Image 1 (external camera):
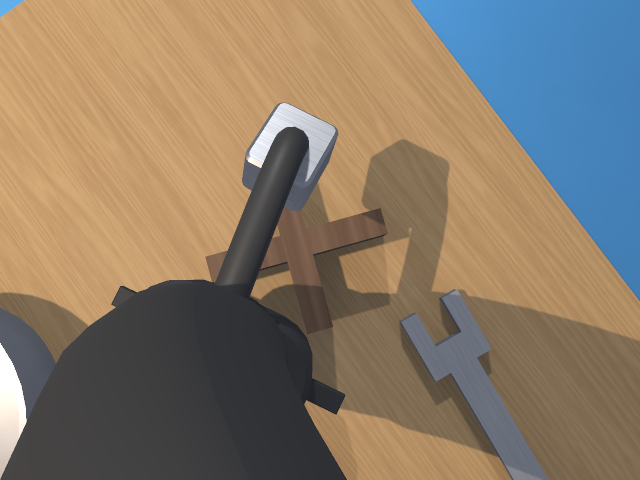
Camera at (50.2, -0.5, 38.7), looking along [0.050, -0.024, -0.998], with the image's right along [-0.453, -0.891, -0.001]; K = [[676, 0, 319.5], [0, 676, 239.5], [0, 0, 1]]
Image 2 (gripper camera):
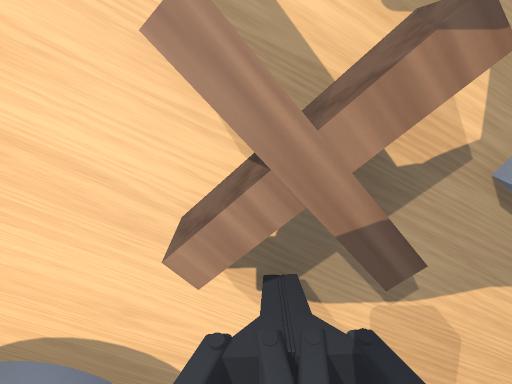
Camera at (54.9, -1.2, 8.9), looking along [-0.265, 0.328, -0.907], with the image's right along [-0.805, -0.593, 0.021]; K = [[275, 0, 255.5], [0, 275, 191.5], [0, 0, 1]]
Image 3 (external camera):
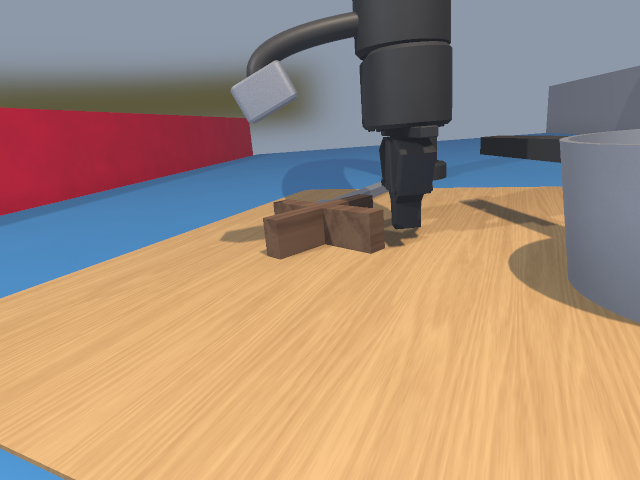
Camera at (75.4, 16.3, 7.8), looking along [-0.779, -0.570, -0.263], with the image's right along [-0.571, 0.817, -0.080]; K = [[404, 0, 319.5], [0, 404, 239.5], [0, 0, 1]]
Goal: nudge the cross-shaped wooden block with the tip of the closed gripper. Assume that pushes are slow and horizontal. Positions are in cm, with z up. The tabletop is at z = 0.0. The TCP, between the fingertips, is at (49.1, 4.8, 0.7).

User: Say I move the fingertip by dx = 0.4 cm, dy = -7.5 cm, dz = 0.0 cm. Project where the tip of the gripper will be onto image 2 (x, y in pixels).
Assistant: (422, 136)

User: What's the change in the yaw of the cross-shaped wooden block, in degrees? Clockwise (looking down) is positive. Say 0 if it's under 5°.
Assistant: -52

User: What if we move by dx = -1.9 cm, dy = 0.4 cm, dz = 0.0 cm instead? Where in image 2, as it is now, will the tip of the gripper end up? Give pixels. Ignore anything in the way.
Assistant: (309, 318)

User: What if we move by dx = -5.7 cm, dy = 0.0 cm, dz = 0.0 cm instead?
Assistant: (378, 346)
